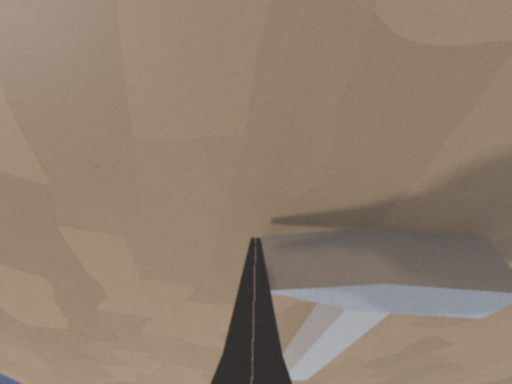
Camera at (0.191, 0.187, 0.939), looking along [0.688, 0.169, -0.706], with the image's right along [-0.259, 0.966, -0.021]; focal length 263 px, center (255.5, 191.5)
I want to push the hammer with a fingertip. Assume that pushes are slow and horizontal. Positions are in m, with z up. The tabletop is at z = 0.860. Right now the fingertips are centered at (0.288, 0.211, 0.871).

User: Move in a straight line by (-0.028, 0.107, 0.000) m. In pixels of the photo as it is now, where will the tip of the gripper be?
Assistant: (503, 244)

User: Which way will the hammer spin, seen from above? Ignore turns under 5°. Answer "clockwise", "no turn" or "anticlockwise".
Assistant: no turn

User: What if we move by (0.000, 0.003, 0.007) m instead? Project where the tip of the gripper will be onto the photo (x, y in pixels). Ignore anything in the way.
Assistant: (261, 254)
